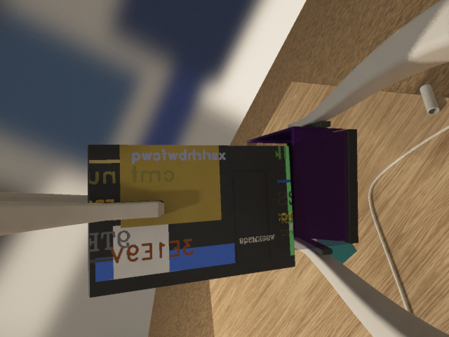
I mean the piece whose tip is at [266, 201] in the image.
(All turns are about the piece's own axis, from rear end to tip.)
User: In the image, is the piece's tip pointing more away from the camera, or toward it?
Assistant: away
